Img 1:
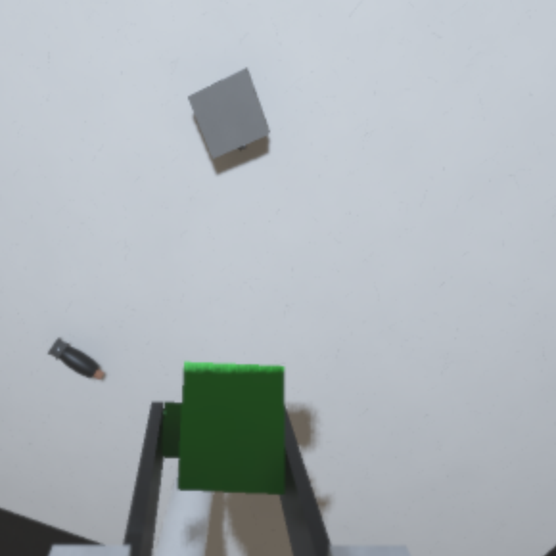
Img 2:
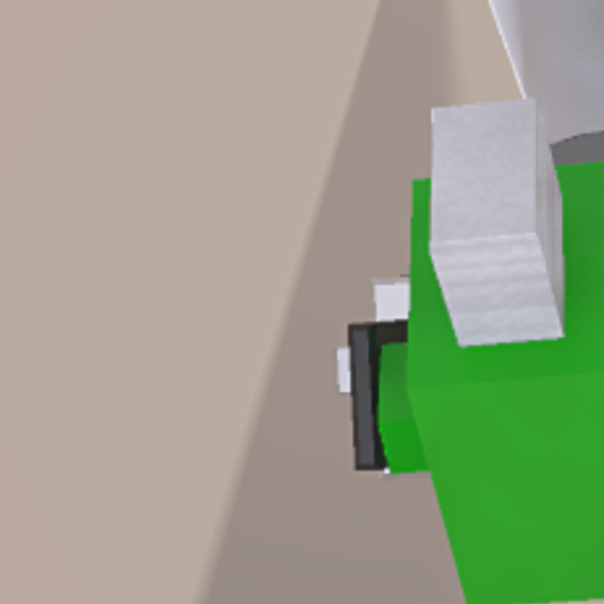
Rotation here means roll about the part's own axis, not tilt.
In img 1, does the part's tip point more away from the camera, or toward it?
away

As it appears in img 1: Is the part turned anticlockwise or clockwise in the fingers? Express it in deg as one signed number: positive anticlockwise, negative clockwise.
-2
